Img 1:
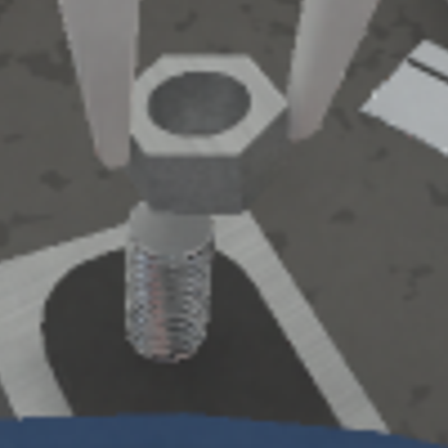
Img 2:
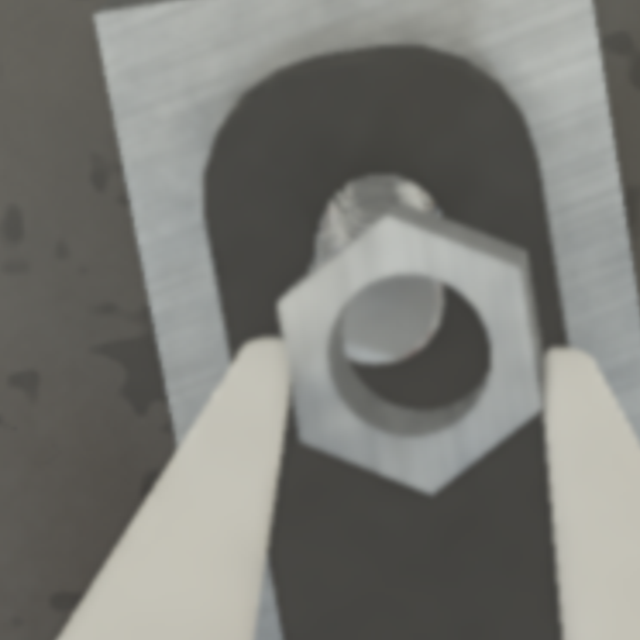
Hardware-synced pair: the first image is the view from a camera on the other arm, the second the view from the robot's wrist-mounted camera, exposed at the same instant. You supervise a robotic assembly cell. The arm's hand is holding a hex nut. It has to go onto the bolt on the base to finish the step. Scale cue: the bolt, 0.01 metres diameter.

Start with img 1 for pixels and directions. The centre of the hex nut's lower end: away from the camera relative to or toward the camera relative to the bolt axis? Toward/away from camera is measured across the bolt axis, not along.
Away
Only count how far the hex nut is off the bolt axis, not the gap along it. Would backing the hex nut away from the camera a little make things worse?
Yes
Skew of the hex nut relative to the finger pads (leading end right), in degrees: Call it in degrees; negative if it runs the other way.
+5
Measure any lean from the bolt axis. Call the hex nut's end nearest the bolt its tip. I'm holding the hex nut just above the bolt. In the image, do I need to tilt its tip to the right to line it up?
No
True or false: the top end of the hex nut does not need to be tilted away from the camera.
True
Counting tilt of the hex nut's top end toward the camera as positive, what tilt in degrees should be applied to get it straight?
5°
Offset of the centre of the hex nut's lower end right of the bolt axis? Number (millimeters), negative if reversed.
+3
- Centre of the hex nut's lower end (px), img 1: (203, 164)
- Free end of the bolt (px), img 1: (171, 223)
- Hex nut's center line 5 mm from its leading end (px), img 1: (201, 128)
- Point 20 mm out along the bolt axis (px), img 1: (177, 94)
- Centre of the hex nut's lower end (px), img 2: (421, 333)
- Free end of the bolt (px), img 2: (375, 301)
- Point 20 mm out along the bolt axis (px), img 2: (367, 387)
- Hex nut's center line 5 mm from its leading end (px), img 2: (414, 345)
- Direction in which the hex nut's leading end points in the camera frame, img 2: [0.12, -0.07, 0.99]
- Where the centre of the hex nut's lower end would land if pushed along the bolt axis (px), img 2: (421, 298)
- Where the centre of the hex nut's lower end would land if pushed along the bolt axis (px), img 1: (200, 216)
